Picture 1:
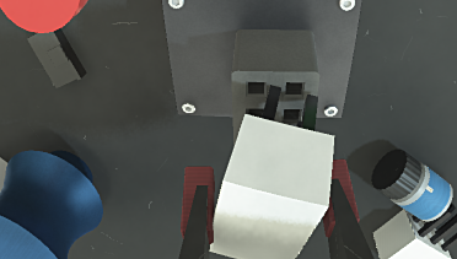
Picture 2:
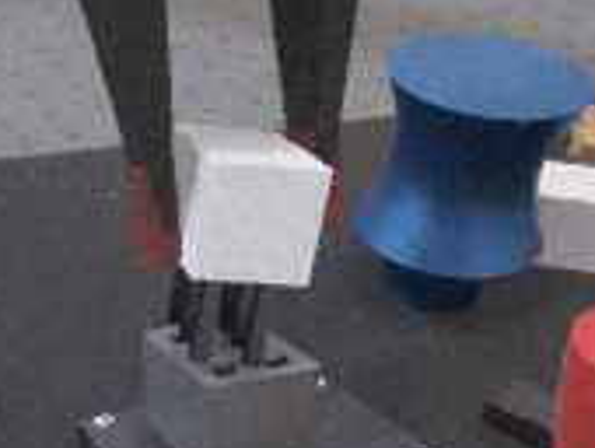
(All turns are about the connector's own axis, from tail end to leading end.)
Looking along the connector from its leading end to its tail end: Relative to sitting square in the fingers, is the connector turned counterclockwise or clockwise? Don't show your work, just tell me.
counterclockwise
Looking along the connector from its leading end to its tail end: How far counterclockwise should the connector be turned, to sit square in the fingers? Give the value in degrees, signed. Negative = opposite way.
-11
